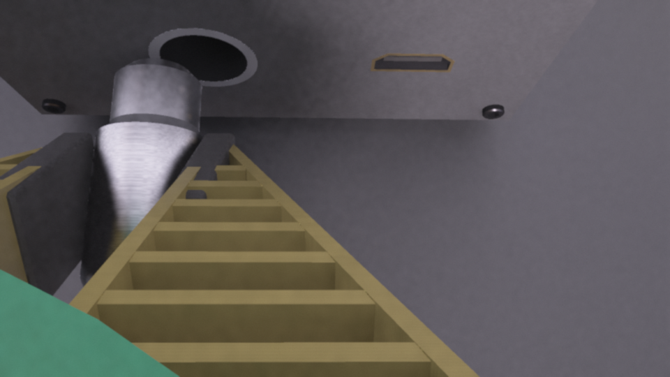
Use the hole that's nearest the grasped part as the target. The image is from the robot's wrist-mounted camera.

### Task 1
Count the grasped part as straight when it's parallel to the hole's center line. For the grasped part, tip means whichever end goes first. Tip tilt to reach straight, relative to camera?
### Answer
4° away from the camera.
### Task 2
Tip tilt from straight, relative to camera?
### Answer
4° toward the camera.
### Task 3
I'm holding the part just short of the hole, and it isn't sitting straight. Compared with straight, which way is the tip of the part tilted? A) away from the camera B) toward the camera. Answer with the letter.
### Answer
B
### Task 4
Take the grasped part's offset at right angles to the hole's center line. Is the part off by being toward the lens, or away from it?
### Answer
Away from the lens, 3.6 mm.
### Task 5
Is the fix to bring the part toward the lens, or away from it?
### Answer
Toward the lens, 3.6 mm.
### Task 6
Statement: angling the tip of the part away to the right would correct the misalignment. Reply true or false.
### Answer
true
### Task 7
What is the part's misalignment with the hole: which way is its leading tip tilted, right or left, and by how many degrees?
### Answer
Left, 2 degrees
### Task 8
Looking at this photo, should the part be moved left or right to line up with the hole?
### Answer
It should be moved right.
